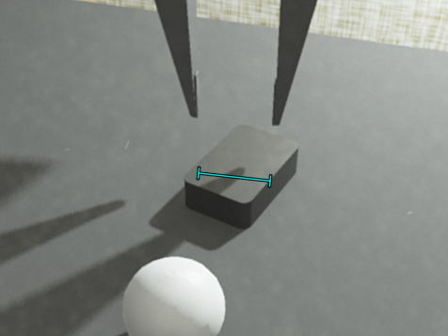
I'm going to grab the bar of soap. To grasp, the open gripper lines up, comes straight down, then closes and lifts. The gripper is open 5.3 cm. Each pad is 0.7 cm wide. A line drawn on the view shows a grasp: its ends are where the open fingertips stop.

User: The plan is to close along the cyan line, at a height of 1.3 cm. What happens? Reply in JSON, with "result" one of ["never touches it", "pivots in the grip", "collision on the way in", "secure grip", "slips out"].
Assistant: {"result": "collision on the way in"}
